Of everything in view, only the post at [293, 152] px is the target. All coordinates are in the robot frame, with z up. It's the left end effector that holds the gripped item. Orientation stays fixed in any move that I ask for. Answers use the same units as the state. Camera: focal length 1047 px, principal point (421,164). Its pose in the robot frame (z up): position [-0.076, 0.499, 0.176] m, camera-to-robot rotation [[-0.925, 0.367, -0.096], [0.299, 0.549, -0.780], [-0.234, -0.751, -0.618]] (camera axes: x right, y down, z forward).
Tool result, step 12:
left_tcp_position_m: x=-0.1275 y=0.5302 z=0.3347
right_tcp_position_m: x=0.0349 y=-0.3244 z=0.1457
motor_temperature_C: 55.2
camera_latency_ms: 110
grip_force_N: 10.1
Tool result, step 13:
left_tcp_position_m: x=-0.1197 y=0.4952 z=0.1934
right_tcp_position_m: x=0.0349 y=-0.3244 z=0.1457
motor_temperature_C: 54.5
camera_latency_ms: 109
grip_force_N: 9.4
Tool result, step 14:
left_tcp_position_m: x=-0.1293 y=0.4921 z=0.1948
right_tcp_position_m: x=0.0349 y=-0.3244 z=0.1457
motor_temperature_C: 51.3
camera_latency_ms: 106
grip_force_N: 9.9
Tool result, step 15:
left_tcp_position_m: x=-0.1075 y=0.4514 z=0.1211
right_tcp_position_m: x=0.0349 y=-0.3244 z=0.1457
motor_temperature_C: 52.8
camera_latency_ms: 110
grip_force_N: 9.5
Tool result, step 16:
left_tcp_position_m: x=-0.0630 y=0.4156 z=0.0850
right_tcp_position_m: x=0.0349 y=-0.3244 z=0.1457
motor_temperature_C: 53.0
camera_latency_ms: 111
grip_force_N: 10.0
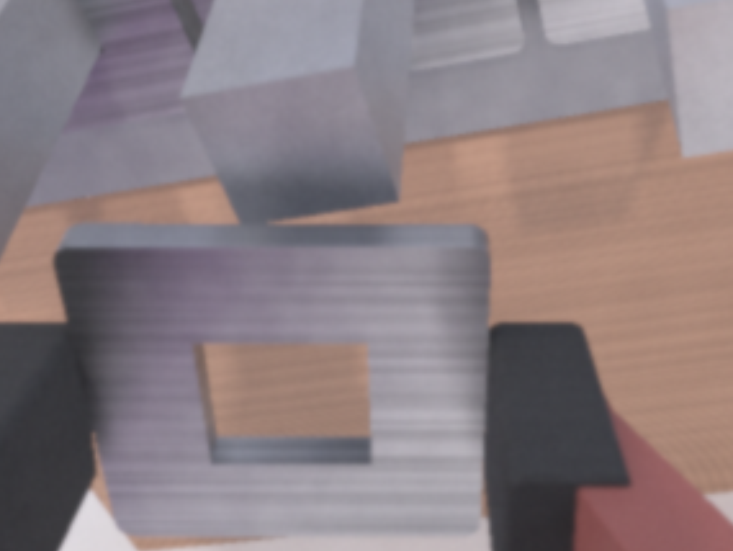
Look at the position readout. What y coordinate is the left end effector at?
0.4156

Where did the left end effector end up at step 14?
x=-0.1293 y=0.4921 z=0.1948

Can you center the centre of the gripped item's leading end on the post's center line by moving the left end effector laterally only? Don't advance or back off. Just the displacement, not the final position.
x=-0.0080 y=0.0029 z=0.0275
